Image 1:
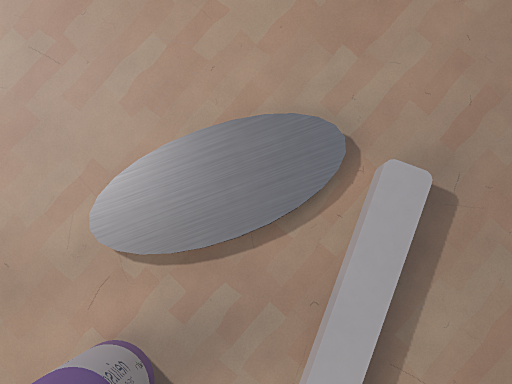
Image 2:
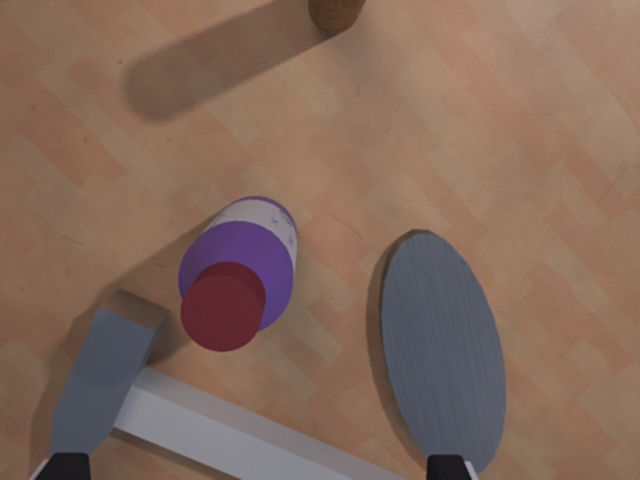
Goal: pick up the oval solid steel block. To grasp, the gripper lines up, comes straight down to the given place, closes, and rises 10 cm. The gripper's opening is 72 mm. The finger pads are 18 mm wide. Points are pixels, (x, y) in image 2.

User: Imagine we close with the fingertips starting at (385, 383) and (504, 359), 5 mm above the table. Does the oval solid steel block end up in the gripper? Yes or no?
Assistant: Yes
